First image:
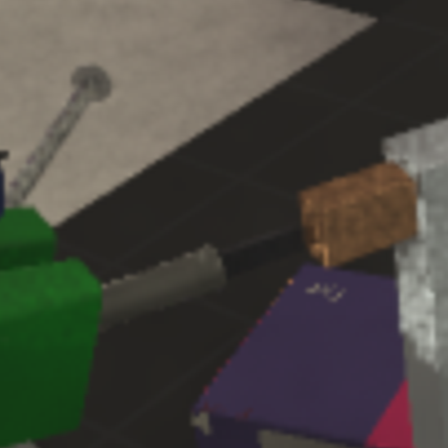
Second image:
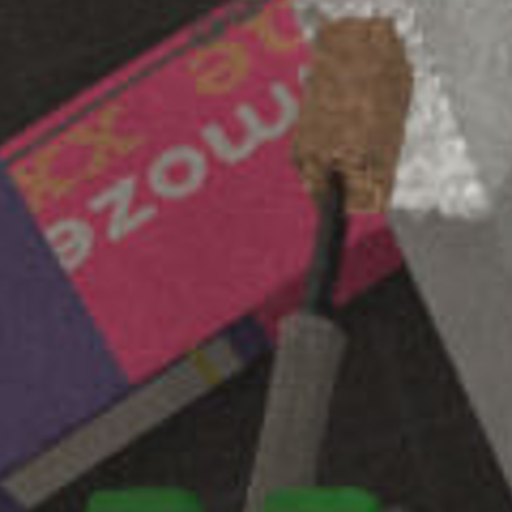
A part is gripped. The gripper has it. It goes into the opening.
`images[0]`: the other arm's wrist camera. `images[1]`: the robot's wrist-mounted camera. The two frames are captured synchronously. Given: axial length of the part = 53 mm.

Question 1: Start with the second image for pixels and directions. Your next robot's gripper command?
It's lined up and straight, so push it straight in.
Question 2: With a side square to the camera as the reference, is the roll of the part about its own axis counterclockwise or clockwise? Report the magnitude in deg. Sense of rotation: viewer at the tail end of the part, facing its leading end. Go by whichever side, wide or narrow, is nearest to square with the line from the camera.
Hard to tell from this view: somewhere between 13 degrees counterclockwise and 54 degrees counterclockwise. I'd look again from closer, or from another side.
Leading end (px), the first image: (300, 236)
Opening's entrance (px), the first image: (311, 231)
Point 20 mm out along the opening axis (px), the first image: (184, 276)
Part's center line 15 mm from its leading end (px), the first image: (205, 270)
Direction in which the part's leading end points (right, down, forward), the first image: [0.88, -0.29, 0.38]
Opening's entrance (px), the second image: (338, 186)
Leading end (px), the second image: (337, 205)
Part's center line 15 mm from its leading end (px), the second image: (307, 351)
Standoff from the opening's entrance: 0.0020 m
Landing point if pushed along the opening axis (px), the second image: (341, 187)
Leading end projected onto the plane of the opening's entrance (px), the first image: (312, 232)
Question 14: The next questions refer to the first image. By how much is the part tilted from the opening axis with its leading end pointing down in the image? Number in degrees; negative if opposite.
0
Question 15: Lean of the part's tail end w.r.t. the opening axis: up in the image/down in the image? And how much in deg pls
0 degrees
